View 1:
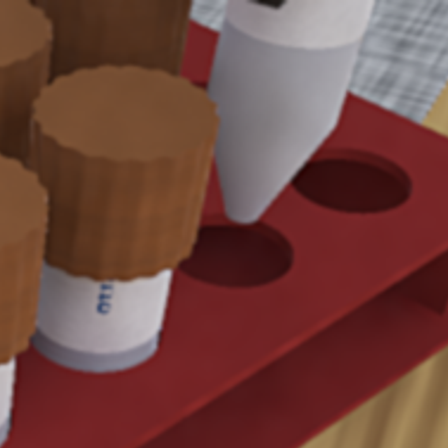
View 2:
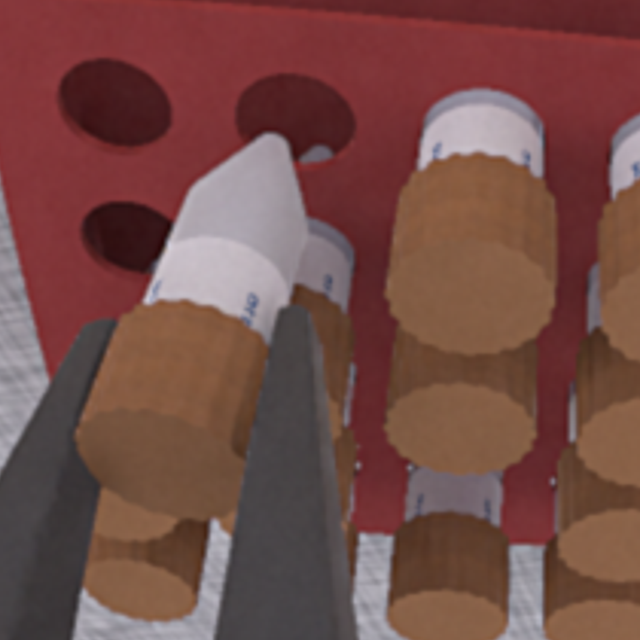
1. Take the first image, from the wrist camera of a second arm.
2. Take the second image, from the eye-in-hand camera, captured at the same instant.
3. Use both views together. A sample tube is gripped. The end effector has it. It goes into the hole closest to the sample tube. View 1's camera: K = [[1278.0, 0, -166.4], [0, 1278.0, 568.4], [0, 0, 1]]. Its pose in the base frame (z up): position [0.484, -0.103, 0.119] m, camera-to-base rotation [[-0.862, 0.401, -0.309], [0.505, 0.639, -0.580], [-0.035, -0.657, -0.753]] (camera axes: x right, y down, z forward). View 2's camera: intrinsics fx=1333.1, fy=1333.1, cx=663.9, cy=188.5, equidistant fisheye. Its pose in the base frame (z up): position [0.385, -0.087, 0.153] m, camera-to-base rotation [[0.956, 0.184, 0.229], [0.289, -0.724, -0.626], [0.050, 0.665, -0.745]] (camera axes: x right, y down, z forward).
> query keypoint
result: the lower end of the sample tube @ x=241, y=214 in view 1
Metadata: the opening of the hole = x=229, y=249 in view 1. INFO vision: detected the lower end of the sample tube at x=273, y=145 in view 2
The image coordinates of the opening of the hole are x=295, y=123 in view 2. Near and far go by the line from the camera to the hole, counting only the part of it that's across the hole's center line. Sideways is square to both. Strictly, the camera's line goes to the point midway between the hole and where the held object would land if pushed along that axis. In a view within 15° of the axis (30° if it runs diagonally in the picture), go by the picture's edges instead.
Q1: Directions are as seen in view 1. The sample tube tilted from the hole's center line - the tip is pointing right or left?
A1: Left

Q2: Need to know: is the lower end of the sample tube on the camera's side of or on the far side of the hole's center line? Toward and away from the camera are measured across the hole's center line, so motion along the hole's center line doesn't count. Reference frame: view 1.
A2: Far side

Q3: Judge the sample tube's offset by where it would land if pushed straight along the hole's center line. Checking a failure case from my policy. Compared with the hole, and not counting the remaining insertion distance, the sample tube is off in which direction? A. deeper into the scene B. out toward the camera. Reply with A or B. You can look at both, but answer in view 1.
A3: A

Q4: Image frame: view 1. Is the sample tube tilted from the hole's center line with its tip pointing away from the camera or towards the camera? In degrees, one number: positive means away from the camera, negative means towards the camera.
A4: -4

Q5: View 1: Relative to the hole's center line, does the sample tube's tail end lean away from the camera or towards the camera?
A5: Away
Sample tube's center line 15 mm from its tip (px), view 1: x=273, y=98
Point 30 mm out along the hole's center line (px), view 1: x=284, y=13
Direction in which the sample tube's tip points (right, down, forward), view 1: [-0.01, 0.70, 0.72]
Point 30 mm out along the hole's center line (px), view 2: x=253, y=296
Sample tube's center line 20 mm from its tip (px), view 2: x=232, y=259
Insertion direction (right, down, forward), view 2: [-0.05, -0.66, 0.75]
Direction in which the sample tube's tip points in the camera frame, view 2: [0.02, -0.67, 0.75]
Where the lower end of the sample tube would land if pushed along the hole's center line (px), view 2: x=278, y=126
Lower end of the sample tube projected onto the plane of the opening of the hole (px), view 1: x=235, y=240
